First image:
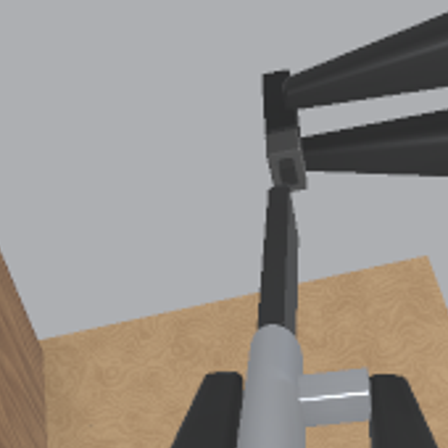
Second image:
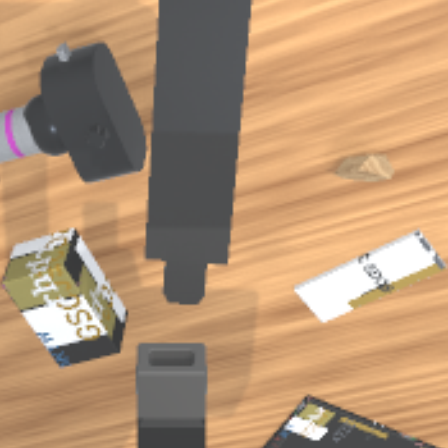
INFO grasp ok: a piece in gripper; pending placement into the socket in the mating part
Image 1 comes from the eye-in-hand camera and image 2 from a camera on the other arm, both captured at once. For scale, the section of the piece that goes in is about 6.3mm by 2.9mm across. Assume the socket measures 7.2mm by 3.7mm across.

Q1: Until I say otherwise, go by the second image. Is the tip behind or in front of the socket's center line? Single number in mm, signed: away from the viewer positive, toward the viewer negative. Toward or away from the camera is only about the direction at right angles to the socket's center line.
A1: 1

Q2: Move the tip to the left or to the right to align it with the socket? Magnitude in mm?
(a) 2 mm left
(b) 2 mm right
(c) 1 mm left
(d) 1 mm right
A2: a

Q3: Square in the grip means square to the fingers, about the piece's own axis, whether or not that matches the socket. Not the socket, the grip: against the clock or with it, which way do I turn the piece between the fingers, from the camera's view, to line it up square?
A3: with

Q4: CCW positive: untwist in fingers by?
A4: -9°

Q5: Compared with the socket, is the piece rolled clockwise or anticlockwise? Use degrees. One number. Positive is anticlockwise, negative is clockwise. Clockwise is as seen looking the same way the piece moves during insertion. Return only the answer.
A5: -2

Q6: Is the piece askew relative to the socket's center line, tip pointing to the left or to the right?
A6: left

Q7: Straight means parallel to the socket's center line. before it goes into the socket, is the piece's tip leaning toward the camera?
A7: yes

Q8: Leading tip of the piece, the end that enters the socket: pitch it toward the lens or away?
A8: Away
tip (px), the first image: (284, 192)
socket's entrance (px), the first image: (287, 172)
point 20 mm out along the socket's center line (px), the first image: (292, 227)
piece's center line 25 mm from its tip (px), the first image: (281, 264)
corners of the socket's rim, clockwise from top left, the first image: (275, 161), (292, 157), (298, 184), (282, 188)
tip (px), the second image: (183, 300)
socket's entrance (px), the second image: (171, 356)
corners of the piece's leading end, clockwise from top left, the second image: (168, 295), (198, 297), (198, 305), (167, 303)
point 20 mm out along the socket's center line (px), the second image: (171, 246)
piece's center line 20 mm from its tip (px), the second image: (191, 179)
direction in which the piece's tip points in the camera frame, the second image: [-0.06, 0.94, 0.33]
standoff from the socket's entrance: 10 mm
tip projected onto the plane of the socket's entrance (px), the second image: (182, 353)
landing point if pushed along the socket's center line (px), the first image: (282, 167)
